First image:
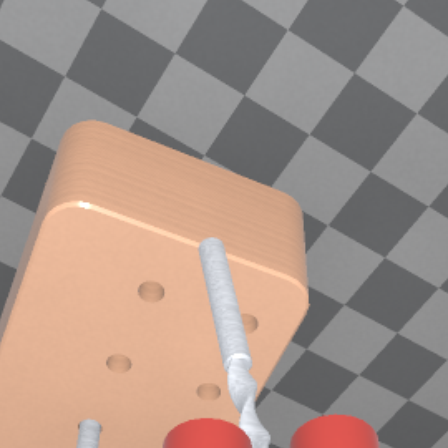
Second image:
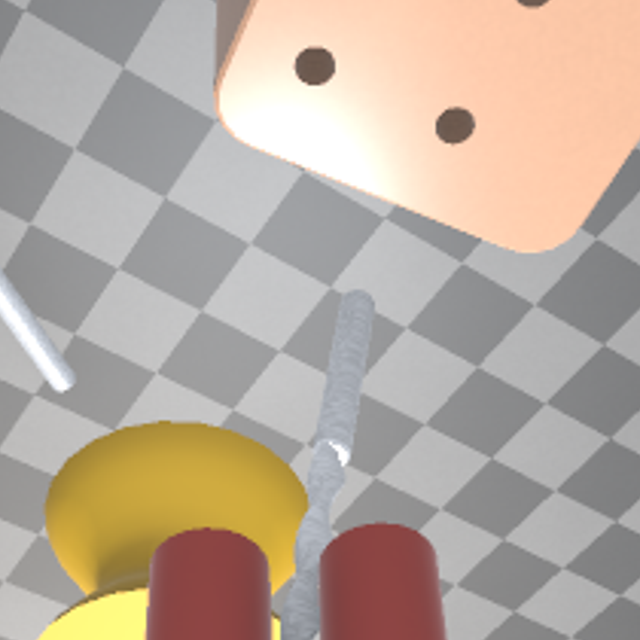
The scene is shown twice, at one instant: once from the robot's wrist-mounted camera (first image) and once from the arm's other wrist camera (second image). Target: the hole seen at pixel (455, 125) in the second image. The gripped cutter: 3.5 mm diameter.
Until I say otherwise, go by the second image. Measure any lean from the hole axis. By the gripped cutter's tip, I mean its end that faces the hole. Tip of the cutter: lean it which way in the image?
Left

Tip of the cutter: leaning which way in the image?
Right

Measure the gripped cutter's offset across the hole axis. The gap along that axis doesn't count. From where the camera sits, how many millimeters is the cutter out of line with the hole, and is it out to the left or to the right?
11.8 mm, to the left

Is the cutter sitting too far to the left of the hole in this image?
Yes

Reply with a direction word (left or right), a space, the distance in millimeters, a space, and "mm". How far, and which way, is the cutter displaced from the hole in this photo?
left 11.8 mm

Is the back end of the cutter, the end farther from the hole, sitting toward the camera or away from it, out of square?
Toward the camera

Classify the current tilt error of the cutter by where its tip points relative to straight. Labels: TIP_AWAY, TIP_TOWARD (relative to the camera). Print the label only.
TIP_AWAY

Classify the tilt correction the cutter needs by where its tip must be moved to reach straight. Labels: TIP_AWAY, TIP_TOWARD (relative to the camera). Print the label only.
TIP_TOWARD

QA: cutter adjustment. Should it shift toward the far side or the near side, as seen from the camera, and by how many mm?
Near side, 12.4 mm

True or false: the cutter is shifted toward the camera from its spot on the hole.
False
